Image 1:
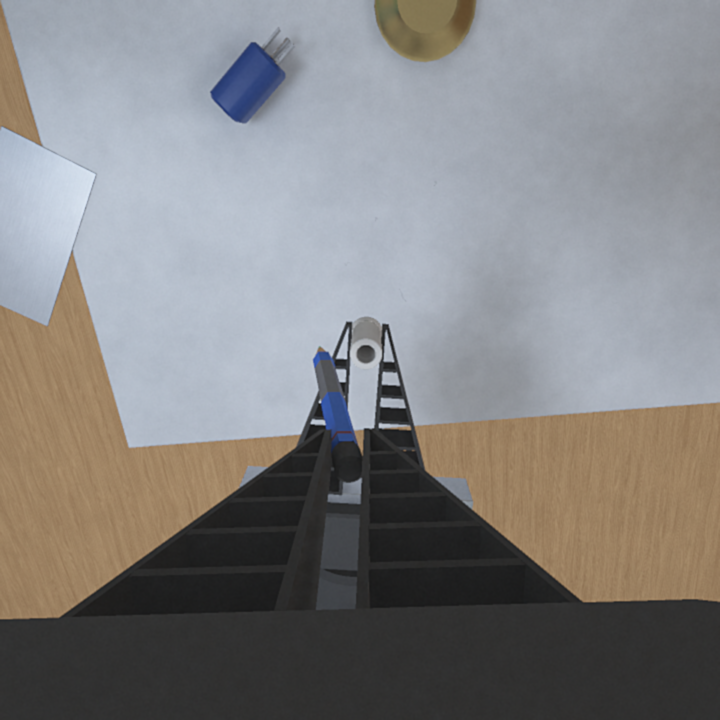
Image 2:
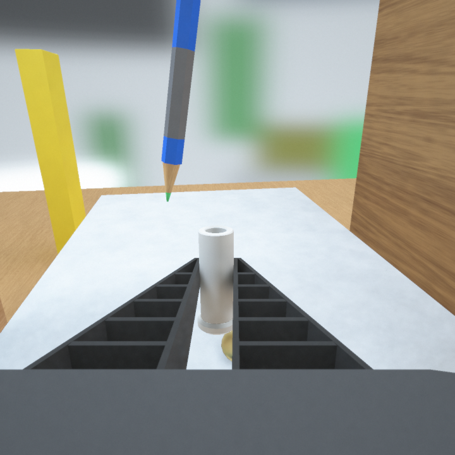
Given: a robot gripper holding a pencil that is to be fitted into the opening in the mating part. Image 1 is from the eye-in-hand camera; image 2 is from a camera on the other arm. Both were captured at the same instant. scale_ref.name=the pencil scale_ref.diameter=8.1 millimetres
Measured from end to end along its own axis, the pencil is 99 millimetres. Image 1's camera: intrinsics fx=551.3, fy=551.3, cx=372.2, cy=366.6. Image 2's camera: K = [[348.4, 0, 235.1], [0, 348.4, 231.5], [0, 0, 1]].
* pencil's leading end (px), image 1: (319, 346)
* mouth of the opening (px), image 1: (365, 354)
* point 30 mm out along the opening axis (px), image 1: (365, 374)
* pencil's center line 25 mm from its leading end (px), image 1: (324, 367)
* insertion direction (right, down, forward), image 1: [-0.01, -0.28, 0.96]
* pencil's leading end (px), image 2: (167, 201)
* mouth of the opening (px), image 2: (216, 229)
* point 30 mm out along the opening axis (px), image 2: (214, 153)
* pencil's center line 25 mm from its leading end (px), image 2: (174, 139)
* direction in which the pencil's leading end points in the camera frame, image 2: [-0.17, 0.92, 0.35]
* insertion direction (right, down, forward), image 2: [0.00, 0.96, 0.28]
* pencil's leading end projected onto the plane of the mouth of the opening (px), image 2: (168, 226)
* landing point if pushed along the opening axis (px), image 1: (321, 340)

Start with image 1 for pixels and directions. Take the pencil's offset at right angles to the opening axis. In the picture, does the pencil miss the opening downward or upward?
It misses upward in the picture.

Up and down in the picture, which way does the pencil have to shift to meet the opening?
Down

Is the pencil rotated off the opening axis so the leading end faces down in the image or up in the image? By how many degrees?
4.7° up

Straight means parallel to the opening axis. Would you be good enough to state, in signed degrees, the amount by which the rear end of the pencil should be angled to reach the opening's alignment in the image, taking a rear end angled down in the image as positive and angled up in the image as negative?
-4.7°

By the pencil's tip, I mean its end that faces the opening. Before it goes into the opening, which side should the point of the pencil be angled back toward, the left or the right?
It should be angled back toward the right.

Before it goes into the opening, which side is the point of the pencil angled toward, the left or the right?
It's angled toward the left.
